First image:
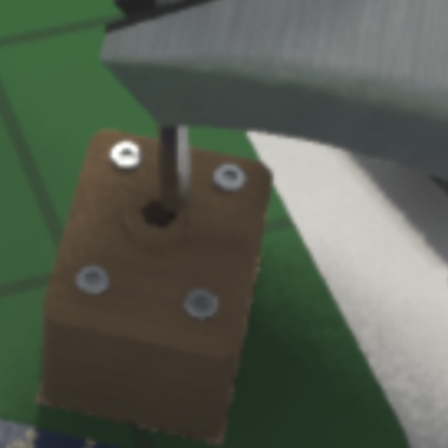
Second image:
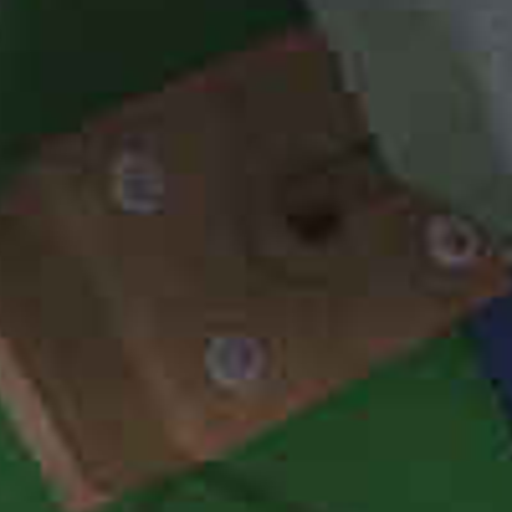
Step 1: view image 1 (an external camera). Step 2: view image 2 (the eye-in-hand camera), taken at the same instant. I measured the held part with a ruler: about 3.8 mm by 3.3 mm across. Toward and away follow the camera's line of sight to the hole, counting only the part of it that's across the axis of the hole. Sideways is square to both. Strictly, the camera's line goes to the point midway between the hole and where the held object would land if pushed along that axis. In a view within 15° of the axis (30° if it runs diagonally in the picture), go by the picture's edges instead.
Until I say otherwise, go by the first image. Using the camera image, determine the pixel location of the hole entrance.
(158, 212)
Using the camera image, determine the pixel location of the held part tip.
(175, 201)
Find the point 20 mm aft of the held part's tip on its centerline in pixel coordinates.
(171, 98)
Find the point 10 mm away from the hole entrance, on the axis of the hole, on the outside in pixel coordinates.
(163, 165)
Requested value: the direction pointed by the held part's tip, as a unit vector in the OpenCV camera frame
[0.06, 0.71, 0.70]
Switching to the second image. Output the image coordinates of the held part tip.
(297, 194)
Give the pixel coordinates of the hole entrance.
(317, 215)
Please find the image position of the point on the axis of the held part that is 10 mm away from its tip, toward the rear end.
(371, 168)
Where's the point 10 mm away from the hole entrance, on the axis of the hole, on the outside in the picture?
(386, 177)
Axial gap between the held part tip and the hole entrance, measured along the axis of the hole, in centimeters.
0.1 cm
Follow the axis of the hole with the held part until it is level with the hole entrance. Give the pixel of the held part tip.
(289, 199)
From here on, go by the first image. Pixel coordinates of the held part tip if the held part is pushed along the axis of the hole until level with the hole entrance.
(174, 207)
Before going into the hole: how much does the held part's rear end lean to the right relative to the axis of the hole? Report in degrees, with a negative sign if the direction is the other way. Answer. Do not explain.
-5
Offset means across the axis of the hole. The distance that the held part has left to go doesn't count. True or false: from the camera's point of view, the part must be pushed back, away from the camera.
False
